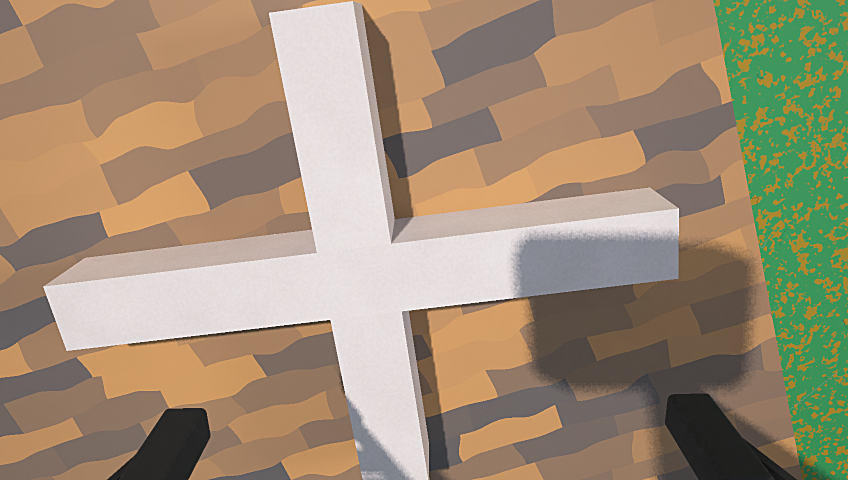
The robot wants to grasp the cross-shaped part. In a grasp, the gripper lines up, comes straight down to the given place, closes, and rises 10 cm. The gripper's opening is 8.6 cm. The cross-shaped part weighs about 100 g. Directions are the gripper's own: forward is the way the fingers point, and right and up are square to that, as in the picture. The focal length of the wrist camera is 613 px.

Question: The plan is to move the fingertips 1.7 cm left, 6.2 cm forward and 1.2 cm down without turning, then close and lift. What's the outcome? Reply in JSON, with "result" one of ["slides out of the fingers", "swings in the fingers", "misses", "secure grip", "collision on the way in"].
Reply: {"result": "secure grip"}

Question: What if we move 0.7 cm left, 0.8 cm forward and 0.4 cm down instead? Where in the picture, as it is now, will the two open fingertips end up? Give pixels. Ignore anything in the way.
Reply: (192, 414) and (614, 402)

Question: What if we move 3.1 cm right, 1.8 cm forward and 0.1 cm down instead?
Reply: (377, 369) and (775, 358)
